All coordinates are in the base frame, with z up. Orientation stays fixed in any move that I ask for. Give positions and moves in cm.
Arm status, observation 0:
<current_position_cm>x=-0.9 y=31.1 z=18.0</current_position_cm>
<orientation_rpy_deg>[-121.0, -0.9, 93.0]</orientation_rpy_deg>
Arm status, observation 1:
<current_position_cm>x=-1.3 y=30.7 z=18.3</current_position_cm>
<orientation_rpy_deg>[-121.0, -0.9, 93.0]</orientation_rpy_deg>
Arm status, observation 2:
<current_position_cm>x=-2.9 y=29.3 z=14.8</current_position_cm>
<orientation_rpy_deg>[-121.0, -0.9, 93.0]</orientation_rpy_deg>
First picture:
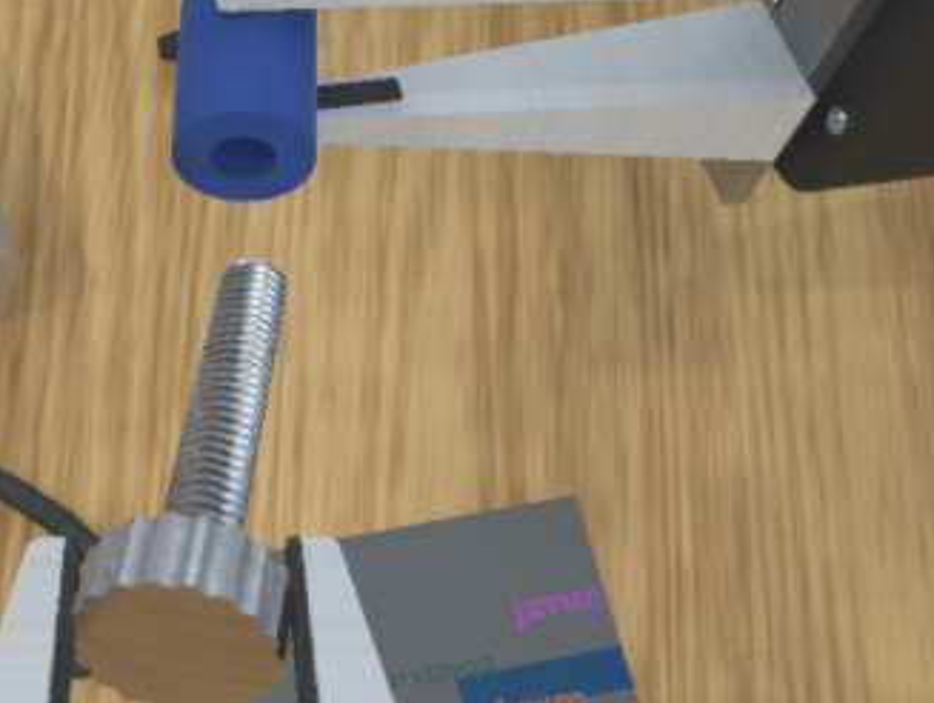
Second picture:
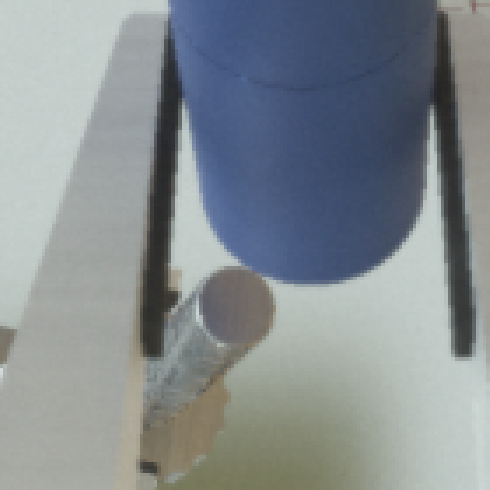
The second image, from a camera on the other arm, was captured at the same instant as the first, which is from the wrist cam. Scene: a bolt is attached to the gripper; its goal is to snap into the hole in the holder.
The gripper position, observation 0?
x=-0.9 y=31.1 z=18.0
